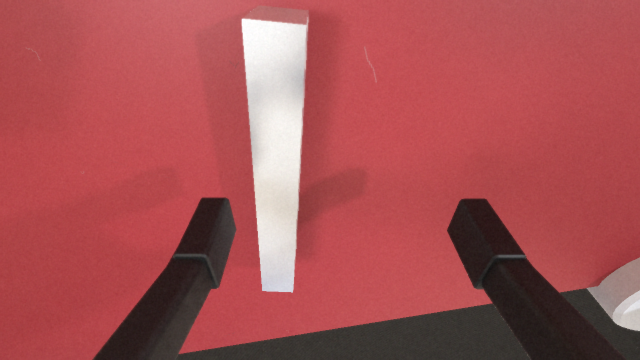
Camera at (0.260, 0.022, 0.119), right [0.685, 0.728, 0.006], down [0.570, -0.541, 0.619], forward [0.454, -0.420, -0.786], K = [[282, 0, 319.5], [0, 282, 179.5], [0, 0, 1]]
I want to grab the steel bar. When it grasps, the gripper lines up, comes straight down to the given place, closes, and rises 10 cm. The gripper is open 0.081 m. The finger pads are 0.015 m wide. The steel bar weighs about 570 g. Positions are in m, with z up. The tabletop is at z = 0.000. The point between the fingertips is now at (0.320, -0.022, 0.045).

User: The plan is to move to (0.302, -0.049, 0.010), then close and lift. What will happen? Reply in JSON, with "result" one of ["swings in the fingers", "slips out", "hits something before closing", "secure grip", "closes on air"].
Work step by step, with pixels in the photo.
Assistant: Open fingertips: (184, 169) and (354, 170)
Their height above the table: 0.010 m
Way in: clear.
The fingers overlap it by 0.019 m from their tips.
Width at the pads: 0.018 m
Once gripped, the pads press on it head-on.
Weight: about 570 g
Center of mass: (280, 183), 0.005 m horizontally from the middle of where it's gripped
The pads can hold that.
Answer: {"result": "secure grip"}

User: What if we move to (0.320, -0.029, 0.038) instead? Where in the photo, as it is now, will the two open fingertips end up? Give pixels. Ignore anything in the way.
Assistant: (226, 210) and (428, 211)

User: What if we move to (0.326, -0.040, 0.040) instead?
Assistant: (222, 235) and (415, 236)

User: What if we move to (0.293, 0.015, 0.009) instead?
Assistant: (256, 58) and (473, 61)

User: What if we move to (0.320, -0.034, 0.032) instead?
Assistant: (222, 207) and (413, 208)

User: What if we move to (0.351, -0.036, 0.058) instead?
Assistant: (267, 293) and (467, 293)

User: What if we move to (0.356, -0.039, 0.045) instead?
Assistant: (276, 274) and (454, 274)
